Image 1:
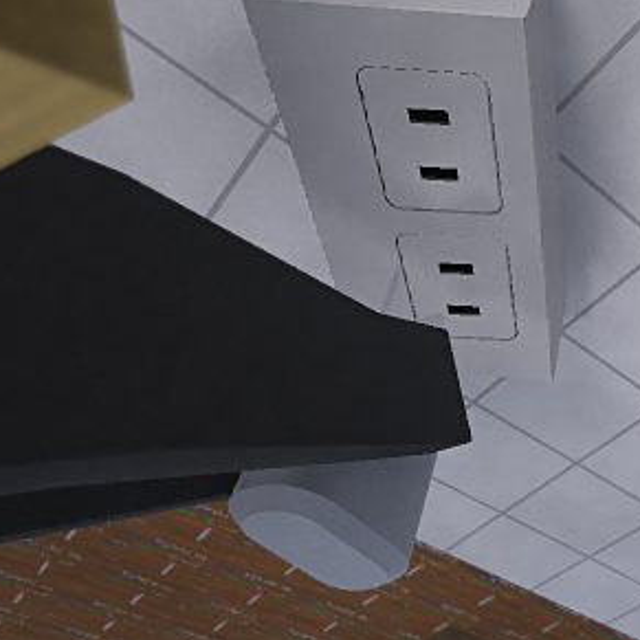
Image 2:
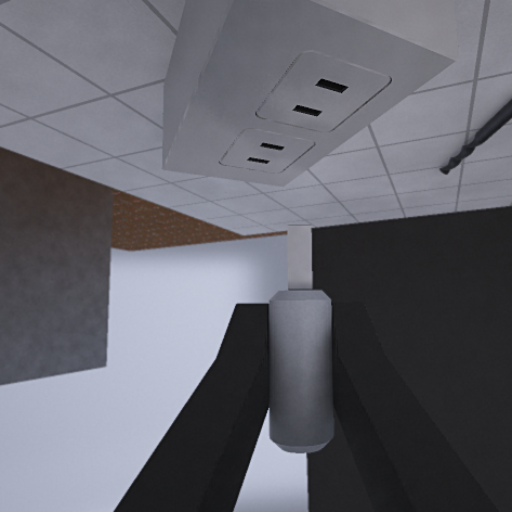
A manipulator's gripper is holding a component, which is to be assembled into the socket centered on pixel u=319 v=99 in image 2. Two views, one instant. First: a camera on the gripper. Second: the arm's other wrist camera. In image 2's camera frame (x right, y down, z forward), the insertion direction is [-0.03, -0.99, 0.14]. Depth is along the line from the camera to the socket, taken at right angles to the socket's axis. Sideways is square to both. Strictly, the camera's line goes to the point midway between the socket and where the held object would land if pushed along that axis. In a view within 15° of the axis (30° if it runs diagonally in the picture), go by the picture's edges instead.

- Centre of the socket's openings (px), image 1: x=434, y=146
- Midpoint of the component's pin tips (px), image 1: x=409, y=295
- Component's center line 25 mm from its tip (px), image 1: x=374, y=393
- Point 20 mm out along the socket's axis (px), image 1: x=410, y=199
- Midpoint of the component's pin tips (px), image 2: x=299, y=229
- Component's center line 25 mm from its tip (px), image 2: x=300, y=319
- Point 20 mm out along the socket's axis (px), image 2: x=322, y=172
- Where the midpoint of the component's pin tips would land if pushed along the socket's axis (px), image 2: x=295, y=122
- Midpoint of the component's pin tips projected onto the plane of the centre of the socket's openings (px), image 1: x=444, y=203
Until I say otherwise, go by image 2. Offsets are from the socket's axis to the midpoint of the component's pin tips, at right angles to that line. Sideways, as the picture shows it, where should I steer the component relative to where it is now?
Further right
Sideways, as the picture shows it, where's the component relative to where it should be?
Too far left
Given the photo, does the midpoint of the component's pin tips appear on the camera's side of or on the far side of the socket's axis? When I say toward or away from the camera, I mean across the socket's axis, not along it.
Far side
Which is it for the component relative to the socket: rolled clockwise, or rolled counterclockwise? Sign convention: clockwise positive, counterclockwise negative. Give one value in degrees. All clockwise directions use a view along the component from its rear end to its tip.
-27
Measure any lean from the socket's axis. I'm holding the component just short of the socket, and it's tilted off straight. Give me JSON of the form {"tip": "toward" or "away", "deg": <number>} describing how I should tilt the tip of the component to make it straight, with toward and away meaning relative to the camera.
{"tip": "away", "deg": 2}
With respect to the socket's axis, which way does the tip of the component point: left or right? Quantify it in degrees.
1° right
